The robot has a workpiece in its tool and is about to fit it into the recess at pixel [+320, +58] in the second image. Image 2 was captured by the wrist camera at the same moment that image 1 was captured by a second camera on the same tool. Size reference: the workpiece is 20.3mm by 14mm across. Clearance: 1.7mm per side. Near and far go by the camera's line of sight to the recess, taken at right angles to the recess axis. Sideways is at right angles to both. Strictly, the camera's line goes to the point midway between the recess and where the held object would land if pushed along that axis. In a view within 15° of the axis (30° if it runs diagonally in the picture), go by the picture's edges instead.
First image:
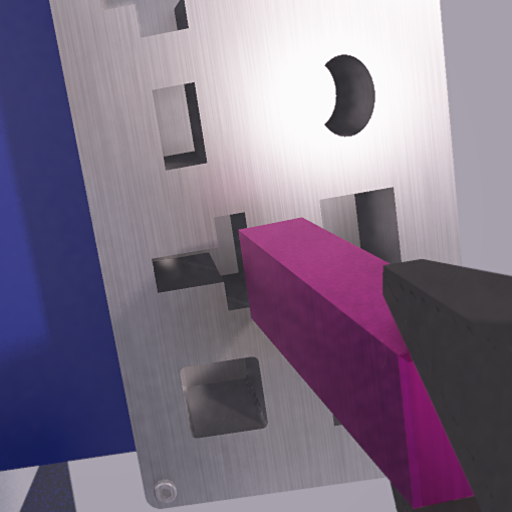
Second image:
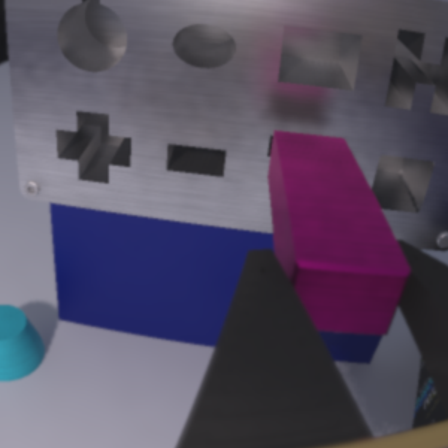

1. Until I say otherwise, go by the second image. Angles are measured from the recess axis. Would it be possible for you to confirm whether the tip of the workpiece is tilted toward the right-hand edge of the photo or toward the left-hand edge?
It is tilted toward the left-hand edge.
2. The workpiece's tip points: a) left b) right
a
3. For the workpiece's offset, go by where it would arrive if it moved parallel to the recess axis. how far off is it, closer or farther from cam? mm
farther, 21.3 mm
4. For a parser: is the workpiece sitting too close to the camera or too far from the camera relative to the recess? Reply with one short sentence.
It is too far from the camera.
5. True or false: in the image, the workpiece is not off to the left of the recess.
False
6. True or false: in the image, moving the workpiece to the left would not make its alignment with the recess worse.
False
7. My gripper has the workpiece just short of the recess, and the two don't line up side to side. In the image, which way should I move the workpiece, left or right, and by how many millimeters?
Right, 11.7 mm
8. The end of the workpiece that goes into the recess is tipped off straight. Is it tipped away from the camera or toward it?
away
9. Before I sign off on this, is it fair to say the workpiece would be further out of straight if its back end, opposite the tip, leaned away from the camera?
No
